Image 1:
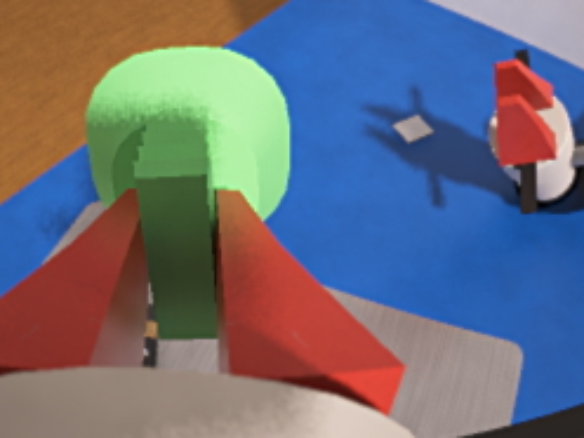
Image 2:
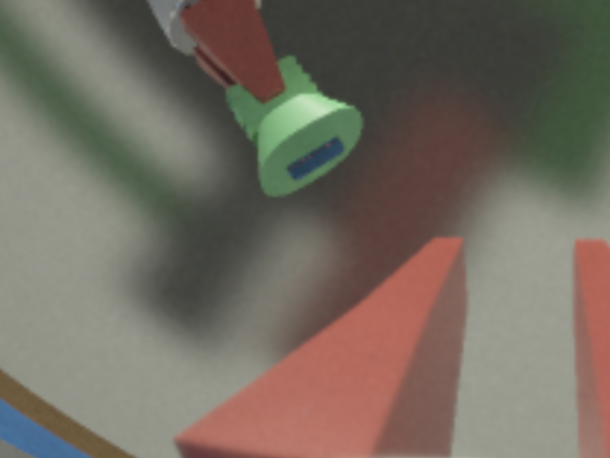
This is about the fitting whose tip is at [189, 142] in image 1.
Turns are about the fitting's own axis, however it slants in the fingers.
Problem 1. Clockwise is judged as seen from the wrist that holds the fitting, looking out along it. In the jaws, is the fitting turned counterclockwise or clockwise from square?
Counterclockwise
